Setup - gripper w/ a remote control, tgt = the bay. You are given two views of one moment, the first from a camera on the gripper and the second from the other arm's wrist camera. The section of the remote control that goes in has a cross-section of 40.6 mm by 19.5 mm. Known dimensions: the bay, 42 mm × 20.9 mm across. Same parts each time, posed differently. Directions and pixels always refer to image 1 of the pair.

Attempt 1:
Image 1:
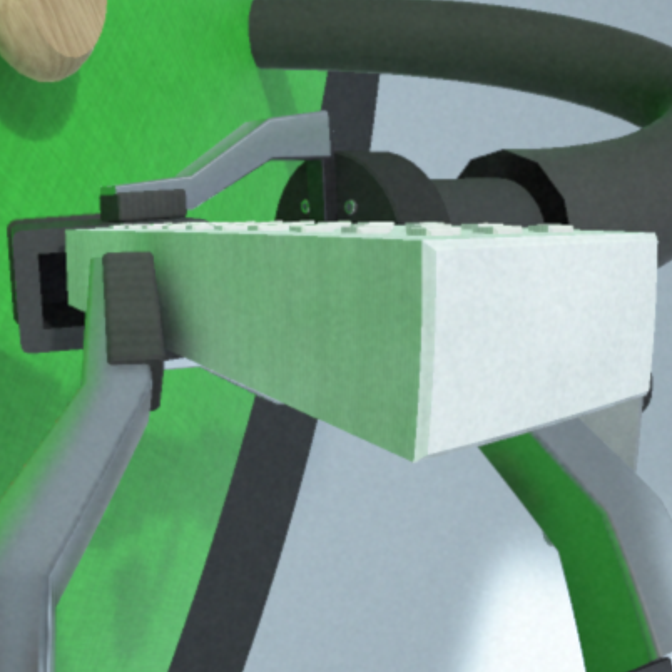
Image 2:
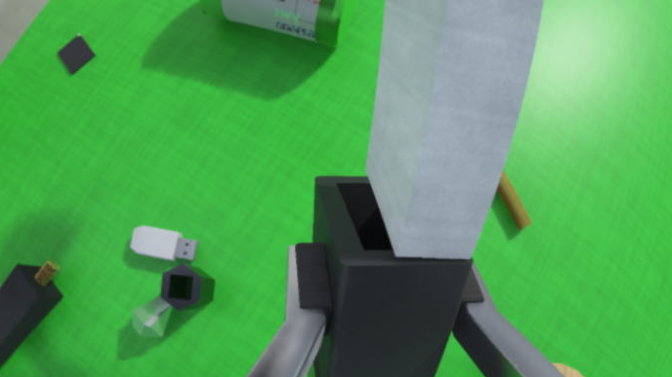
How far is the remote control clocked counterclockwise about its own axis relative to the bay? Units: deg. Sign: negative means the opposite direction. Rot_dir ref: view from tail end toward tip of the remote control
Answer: -1.7
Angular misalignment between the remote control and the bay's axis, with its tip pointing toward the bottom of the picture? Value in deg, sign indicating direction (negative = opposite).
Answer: 2.3
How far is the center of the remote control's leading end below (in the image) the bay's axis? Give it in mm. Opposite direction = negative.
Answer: -6.6
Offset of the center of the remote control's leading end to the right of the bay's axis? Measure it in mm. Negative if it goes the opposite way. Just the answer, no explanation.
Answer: 5.7
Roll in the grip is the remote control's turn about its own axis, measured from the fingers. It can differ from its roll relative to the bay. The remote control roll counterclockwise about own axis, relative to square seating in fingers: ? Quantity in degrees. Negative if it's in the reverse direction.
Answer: 0.5
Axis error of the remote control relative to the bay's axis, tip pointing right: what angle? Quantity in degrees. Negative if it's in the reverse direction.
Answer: -8.1
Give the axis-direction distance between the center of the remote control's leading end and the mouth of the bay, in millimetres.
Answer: 3.2

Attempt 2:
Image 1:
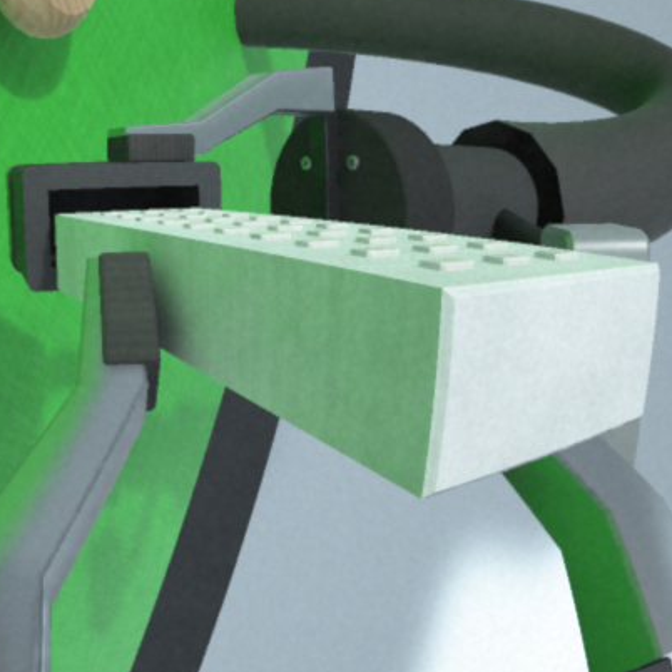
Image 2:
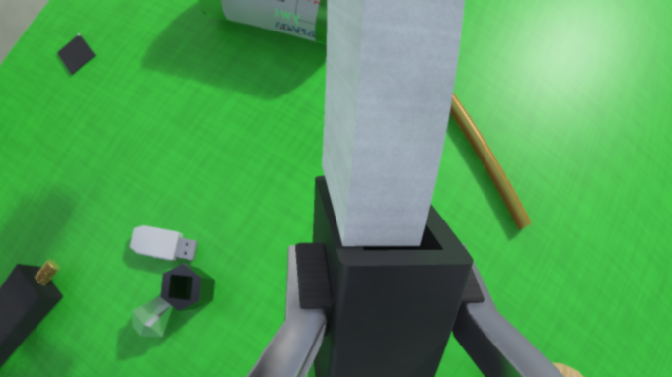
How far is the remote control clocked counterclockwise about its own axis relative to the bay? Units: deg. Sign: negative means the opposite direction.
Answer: 0.0
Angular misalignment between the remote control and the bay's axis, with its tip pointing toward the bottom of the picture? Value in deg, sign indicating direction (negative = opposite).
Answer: 0.4
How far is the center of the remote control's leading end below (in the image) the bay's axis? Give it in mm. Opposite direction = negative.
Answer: 5.7
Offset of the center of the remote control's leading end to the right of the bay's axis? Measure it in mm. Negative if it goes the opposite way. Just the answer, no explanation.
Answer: 0.3
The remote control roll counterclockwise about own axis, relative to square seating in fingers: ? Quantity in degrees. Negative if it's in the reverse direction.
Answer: 0.0
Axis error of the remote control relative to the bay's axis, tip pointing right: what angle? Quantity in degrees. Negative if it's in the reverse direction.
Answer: -7.6
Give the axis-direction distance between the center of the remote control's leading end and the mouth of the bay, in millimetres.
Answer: 2.7

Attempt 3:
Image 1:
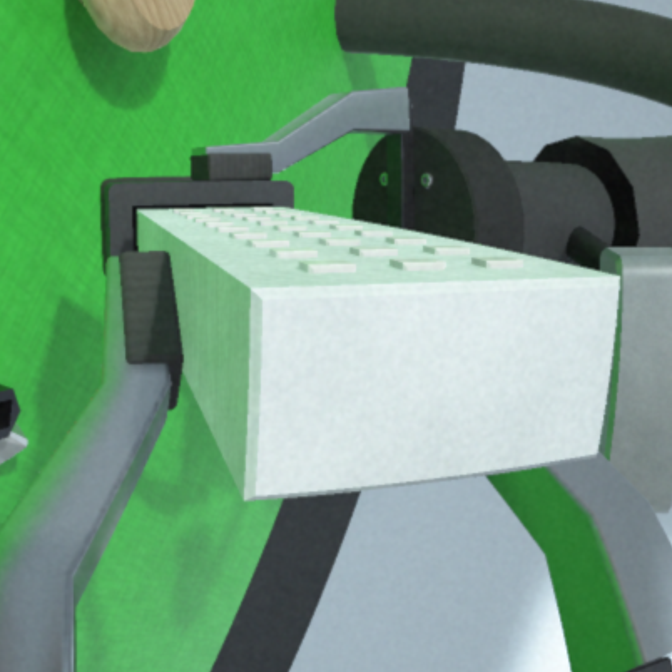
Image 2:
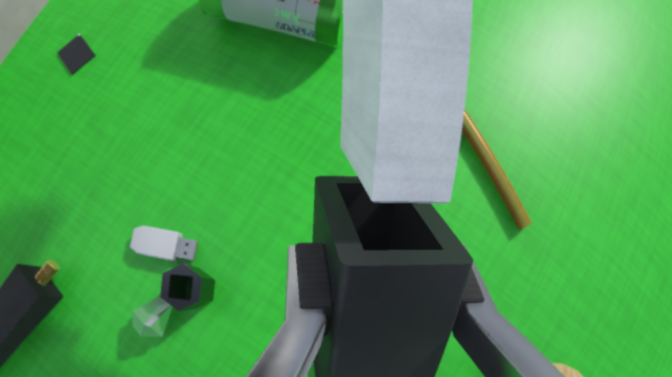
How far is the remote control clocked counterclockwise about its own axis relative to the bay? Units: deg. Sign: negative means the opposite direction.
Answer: 0.0
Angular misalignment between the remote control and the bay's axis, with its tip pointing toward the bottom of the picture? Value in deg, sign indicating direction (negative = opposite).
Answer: 0.0
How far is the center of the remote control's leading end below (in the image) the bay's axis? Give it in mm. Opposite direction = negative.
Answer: 0.0
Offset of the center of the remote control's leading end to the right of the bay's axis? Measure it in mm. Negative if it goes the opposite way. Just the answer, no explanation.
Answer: 0.0
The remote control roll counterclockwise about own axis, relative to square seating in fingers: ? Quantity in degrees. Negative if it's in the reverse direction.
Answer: 0.0
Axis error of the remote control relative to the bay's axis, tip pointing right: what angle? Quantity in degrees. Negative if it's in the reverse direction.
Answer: 0.0
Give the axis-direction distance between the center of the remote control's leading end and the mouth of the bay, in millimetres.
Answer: 11.8
